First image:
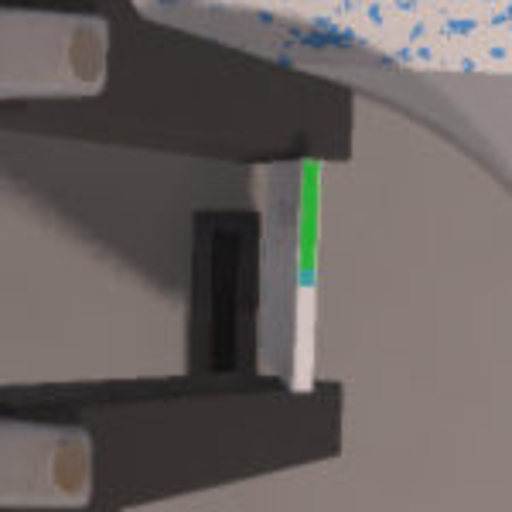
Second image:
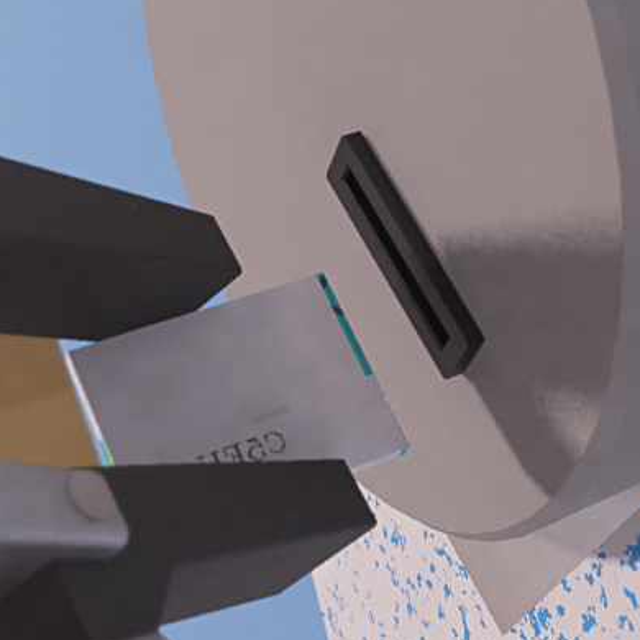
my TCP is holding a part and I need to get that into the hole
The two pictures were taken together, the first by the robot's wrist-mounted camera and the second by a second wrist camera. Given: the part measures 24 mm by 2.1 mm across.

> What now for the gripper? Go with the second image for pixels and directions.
Tilt the part's rear end 5 degrees closer to the camera, pivoting on its leading end. Shift the part 1.05 cm up in the image and 0.18 cm closer to the camera. Then push it straight in.
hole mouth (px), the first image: (224,328)
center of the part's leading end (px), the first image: (272,260)
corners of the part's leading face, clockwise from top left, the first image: (268,164), (285,165), (277,356), (260,355)
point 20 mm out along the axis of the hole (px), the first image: (226,335)
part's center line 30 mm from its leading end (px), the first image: (304,274)
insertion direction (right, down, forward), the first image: [-0.14, 0.04, 0.99]
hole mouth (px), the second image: (393,256)
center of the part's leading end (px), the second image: (364,361)
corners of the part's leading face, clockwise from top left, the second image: (323,271), (410,446), (406,453), (320,280)
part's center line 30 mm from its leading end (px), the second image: (121,443)
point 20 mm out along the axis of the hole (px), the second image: (243,306)
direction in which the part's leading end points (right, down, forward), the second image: [0.89, -0.29, 0.36]
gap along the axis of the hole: 0.72 cm
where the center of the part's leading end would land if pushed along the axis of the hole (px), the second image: (415,342)
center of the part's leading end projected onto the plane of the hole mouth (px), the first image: (270,260)

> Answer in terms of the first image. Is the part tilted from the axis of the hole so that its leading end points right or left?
left

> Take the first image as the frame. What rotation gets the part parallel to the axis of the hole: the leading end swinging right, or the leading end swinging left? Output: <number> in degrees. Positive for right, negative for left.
4
